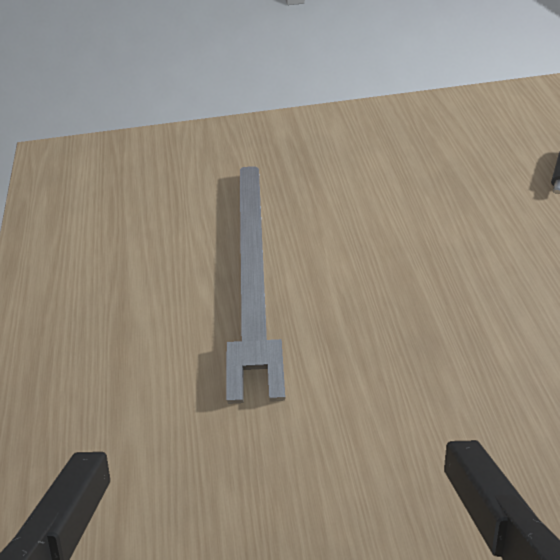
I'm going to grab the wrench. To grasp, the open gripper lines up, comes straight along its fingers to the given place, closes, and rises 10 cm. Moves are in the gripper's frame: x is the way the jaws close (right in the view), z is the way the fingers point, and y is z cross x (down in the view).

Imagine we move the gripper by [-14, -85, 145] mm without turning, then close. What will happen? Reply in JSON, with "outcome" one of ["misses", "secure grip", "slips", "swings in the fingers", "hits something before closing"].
{"outcome": "misses"}

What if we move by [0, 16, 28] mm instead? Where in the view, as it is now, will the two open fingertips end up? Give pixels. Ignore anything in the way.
[143, 450] and [409, 442]

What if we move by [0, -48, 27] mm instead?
[122, 287] and [423, 280]
